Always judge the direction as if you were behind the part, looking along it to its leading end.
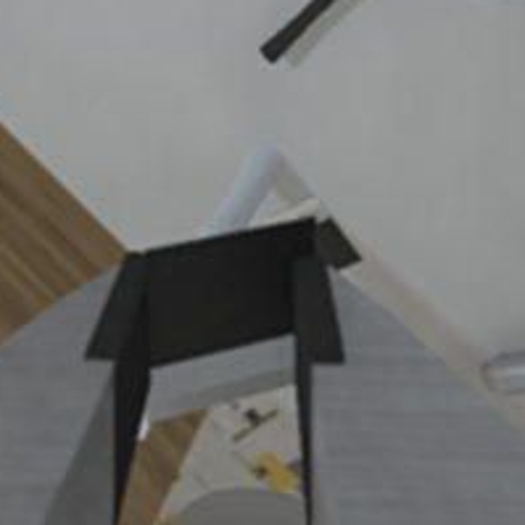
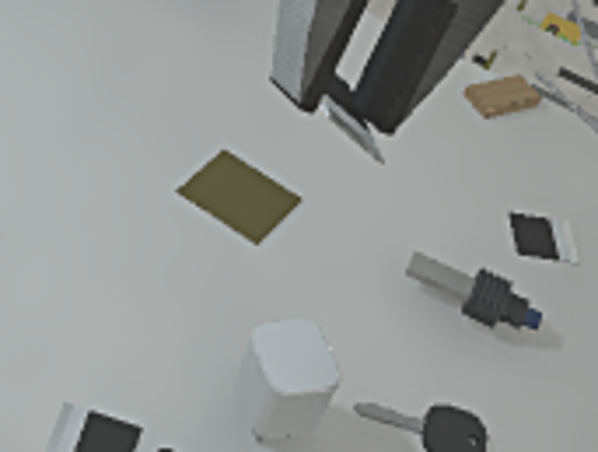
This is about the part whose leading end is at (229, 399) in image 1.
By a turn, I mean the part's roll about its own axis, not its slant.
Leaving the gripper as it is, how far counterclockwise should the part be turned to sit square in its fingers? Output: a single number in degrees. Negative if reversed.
-20.8

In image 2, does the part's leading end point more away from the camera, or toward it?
Toward
